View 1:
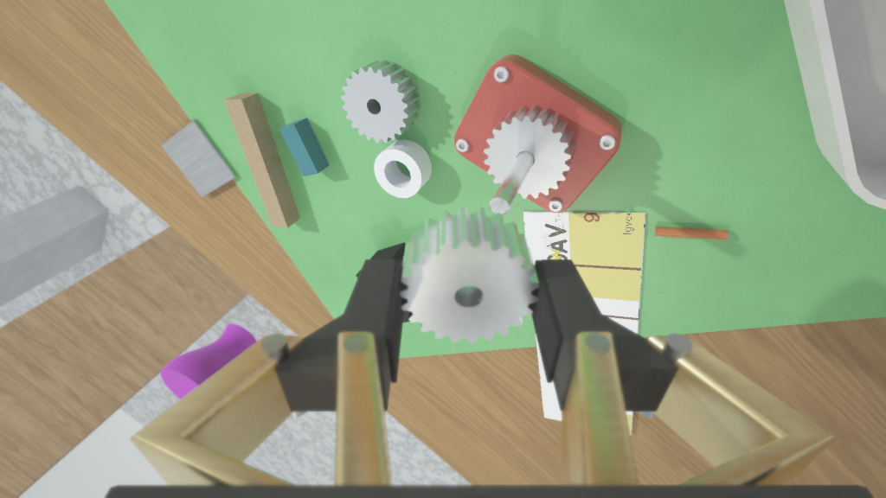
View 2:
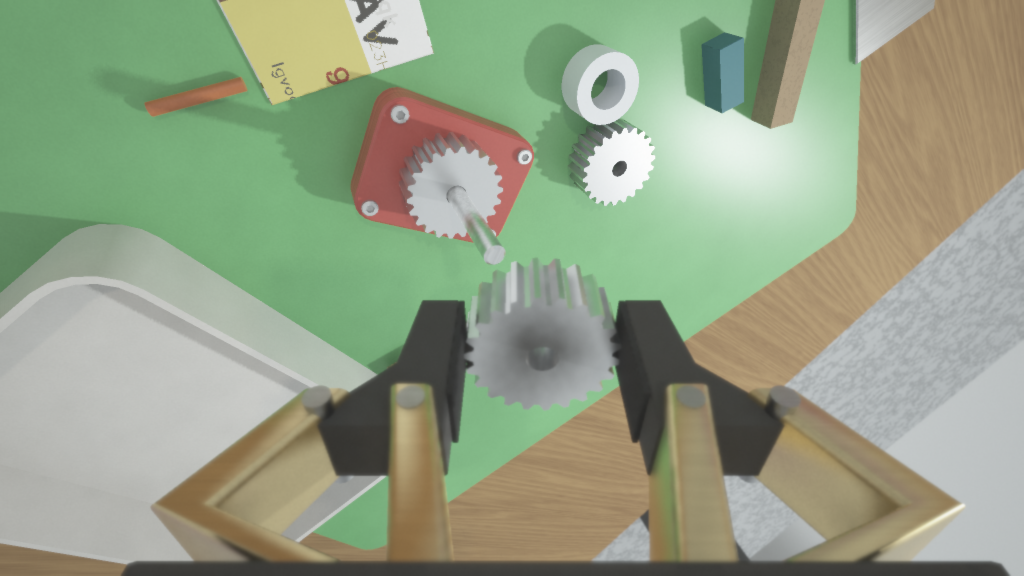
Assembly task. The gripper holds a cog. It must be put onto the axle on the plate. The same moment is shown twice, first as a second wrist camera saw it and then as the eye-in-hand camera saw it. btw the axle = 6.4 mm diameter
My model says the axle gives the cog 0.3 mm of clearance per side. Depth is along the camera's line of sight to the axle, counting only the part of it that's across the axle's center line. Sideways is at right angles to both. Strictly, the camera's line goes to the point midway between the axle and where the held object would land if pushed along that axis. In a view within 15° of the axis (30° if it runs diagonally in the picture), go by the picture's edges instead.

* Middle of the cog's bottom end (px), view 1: [466, 260]
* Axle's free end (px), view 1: [498, 207]
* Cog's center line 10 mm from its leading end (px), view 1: [468, 286]
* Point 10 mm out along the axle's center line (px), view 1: [489, 224]
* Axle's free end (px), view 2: [495, 256]
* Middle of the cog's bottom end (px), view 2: [539, 316]
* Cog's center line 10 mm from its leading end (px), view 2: [541, 346]
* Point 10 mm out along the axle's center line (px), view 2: [508, 277]
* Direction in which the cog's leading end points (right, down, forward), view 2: [0.00, -0.60, 0.80]
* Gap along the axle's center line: 28 mm
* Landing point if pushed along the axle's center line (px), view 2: [498, 253]
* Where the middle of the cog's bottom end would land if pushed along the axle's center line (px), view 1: [495, 209]

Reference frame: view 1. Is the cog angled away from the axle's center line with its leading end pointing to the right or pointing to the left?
Left

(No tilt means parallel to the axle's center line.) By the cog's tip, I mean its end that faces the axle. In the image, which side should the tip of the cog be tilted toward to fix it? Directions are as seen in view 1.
Right

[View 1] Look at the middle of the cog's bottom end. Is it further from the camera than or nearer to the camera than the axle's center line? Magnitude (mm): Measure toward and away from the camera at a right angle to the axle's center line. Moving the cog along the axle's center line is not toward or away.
1 mm further

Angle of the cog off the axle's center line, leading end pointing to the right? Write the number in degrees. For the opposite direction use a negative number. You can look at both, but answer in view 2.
+19
